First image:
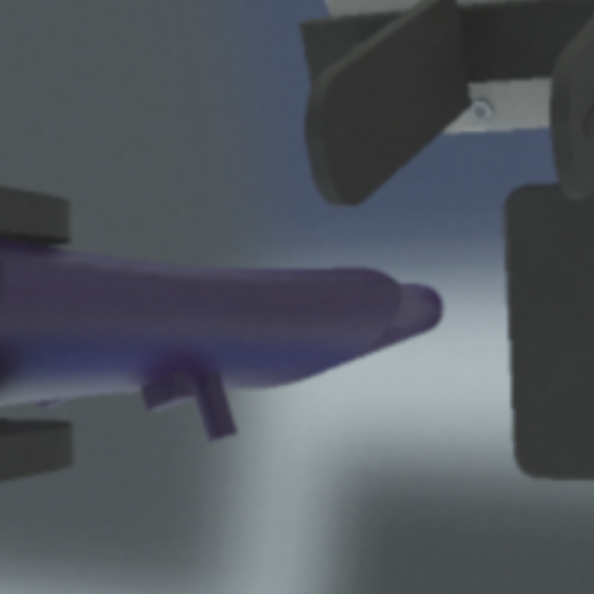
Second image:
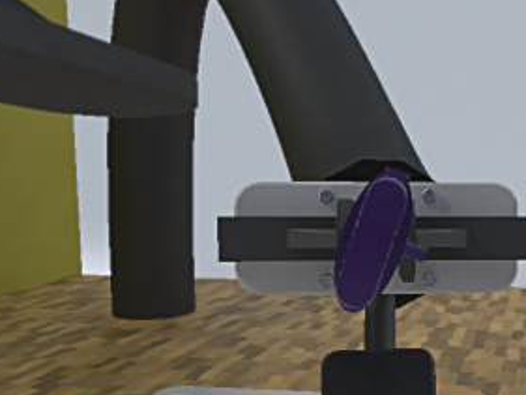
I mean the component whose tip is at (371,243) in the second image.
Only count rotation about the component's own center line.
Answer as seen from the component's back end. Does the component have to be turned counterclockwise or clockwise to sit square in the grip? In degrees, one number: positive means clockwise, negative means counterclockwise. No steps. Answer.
19

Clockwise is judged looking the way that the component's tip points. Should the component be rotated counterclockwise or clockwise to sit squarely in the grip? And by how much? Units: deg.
19 degrees clockwise

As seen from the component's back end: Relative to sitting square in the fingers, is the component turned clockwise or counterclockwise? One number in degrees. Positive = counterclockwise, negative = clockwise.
19
